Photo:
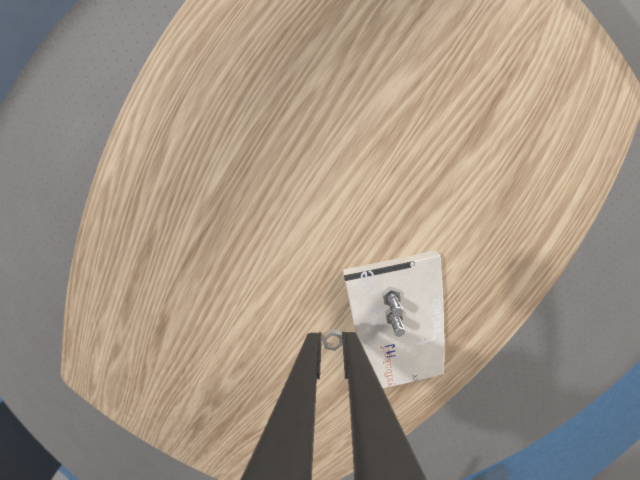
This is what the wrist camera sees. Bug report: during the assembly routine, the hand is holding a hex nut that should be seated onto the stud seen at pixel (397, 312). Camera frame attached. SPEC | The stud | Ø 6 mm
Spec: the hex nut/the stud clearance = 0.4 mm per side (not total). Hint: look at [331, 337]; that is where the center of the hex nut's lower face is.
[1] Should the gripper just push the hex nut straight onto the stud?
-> Not yet. Swing the hex nut's back end 9 deg left and 4 deg farther from the camera, pivoting on its leading end. Move the hex nut 35.9 mm right and 2.3 mm closer to the camera. Then push it straight on.
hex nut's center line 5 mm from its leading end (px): [332, 341]
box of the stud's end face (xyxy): [392, 307, 403, 317]
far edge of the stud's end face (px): [398, 317]
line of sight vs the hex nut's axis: 30 deg
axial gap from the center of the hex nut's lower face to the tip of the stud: 6.4 mm
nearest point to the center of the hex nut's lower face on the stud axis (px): [400, 318]
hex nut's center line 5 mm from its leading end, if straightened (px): [331, 342]
